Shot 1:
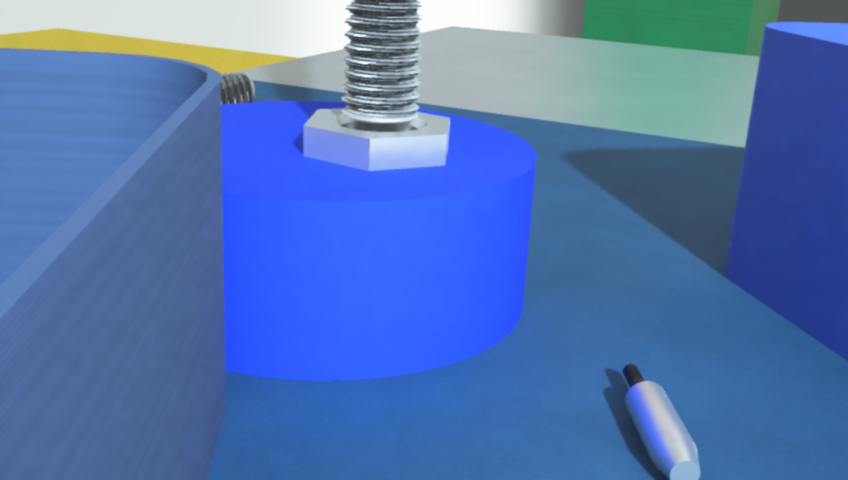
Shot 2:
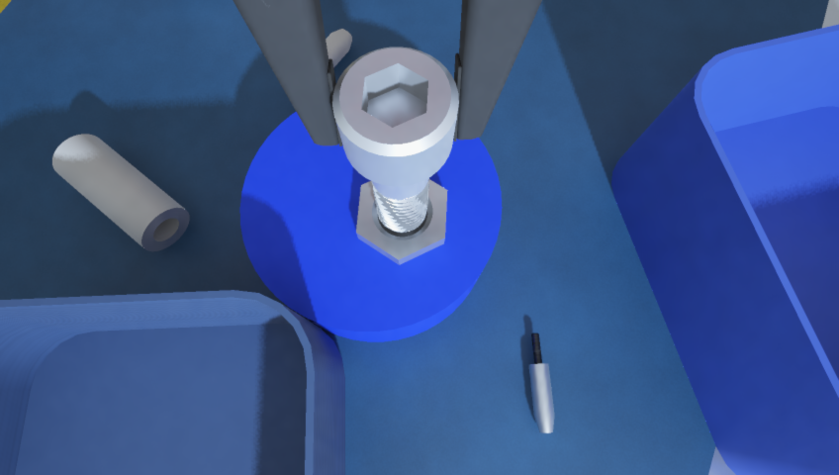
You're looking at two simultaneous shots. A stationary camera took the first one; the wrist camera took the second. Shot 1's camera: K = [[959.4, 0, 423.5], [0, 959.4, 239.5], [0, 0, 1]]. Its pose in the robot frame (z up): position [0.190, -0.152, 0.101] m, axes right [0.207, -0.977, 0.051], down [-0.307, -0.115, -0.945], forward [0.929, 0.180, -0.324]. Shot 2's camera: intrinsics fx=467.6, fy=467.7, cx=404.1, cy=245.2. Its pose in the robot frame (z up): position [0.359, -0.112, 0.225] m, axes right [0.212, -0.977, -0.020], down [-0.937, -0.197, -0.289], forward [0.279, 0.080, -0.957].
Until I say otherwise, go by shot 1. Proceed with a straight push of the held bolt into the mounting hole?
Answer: Yes. It's lined up and straight, so guide it straight in.
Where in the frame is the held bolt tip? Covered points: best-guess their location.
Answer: [379, 115]
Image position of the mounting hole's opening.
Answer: [379, 121]
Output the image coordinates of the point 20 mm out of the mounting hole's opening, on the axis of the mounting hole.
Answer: [382, 41]
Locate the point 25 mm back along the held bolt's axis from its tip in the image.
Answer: [383, 15]
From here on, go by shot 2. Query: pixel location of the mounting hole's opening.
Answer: [402, 211]
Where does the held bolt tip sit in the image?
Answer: [402, 209]
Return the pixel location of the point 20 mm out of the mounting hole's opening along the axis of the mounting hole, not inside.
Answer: [400, 191]
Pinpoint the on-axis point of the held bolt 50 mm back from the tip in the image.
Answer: [398, 148]
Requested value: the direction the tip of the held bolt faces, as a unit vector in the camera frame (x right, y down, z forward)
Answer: [0.02, 0.29, 0.96]
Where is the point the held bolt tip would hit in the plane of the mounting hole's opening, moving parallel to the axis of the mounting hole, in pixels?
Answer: [402, 211]
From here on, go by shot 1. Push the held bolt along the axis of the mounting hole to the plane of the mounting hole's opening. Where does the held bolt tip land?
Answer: [379, 121]
